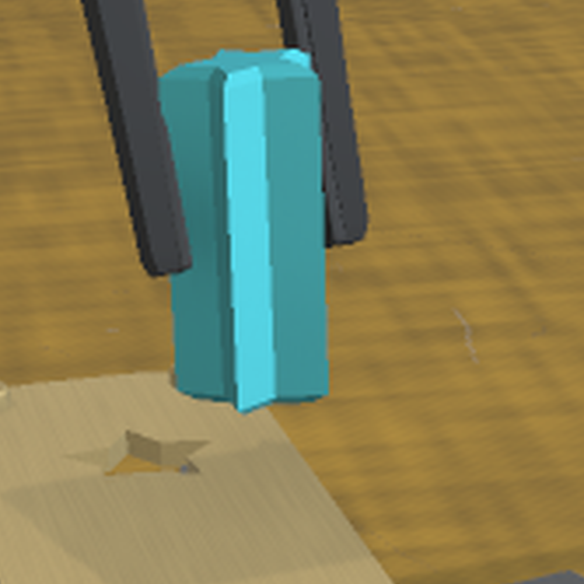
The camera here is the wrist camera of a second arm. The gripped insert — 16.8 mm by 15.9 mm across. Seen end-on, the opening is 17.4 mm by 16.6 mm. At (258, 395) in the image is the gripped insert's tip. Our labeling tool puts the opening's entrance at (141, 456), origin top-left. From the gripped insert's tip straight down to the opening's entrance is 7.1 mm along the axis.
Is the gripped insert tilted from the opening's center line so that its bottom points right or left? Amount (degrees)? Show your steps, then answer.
Bottom at (258, 395)
30 mm back along its center line: (246, 116)
If it were straight, that would be at (253, 116)
The difference has a component of 7.0 px left
At about 9.73 px/mm, that's 7.0 / 9.73 = 0.7 mm
Its upper end leans asin(0.7 / 30) = 1° that way, so its bottom points right
Answer: right, 1 degree
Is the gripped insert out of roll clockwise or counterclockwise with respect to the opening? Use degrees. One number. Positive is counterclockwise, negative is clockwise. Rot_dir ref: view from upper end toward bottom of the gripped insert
9
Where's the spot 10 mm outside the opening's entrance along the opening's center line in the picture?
(137, 369)
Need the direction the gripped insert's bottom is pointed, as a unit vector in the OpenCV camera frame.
[0.08, 0.89, 0.45]
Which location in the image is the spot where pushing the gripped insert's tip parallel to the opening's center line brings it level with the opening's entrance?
(259, 456)
